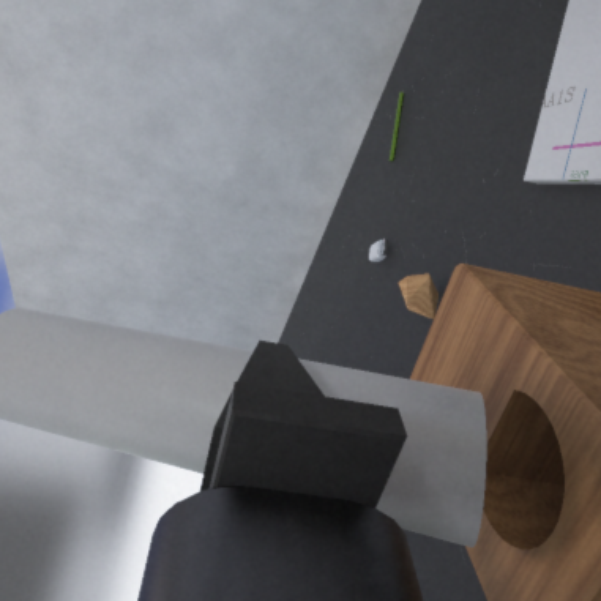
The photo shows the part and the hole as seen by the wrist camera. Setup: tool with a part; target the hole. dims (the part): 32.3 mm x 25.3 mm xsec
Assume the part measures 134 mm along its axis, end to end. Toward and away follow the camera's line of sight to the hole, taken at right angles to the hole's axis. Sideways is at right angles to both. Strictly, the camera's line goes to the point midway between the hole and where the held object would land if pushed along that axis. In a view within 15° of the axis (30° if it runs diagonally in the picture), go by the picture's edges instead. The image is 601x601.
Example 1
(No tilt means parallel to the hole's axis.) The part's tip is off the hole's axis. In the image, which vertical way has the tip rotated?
Down

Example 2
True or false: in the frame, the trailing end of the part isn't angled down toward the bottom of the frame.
True

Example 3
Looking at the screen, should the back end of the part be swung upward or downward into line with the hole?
downward

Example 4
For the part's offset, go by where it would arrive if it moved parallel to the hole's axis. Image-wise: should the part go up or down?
Up

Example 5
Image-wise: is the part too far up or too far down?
Too far down

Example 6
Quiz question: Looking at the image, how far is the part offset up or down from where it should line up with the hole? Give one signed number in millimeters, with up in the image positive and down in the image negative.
-1.5 mm

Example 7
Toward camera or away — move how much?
1.5 mm away from the camera.

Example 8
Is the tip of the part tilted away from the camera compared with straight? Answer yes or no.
no

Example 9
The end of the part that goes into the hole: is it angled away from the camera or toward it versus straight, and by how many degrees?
Toward the camera, 24°
